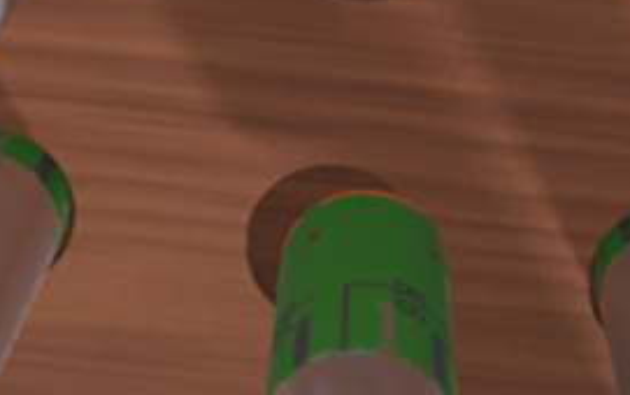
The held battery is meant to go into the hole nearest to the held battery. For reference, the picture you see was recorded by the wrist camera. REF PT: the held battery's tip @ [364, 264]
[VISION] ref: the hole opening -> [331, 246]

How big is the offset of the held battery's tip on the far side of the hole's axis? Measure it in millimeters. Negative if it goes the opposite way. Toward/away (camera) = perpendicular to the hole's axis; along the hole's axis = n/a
-3
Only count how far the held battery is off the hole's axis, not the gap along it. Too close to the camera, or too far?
Too close.
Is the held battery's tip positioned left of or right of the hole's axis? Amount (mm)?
3 mm right
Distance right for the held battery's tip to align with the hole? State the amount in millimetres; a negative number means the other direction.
-3
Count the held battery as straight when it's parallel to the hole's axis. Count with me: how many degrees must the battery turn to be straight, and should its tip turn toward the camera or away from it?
2 degrees, away from the camera.
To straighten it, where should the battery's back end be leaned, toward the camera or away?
It should be leaned toward the camera.
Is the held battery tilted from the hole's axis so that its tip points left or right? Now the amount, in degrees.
1° left
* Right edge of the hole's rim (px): [418, 254]
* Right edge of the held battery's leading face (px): [446, 271]
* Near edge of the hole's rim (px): [338, 164]
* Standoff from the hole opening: 8 mm
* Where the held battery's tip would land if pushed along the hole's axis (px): [367, 222]
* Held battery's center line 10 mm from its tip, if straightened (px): [359, 327]
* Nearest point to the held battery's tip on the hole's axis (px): [326, 290]
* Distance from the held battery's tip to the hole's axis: 4 mm
